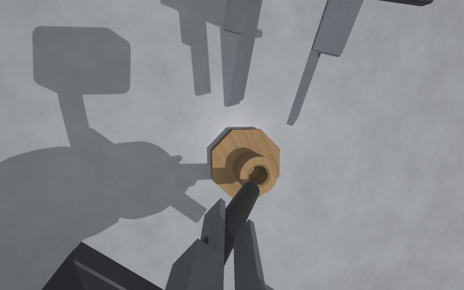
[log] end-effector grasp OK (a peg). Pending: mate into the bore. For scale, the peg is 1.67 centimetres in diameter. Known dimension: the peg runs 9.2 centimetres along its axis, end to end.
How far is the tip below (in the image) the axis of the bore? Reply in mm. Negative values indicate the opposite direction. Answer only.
+11.1

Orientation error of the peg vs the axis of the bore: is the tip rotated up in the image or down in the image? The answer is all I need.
Up

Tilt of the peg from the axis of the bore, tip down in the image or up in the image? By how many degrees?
Up, 4 degrees

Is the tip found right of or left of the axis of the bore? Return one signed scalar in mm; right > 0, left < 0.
-8.9

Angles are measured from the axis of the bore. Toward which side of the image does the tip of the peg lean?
Right

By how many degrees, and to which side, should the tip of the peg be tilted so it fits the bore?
30° to the left

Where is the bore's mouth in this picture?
(259,175)

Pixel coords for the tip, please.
(250,189)

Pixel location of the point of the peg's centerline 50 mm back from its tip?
(233,218)

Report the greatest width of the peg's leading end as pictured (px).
14 px

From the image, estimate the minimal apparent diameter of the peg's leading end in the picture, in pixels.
13 px

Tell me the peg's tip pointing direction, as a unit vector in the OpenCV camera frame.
[0.32, -0.19, 0.93]

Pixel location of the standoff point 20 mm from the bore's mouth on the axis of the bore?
(266,182)

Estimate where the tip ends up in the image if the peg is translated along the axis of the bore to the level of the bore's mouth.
(249,188)

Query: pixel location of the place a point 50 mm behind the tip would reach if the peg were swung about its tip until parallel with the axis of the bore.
(272,214)

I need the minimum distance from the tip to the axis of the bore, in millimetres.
14.2 mm
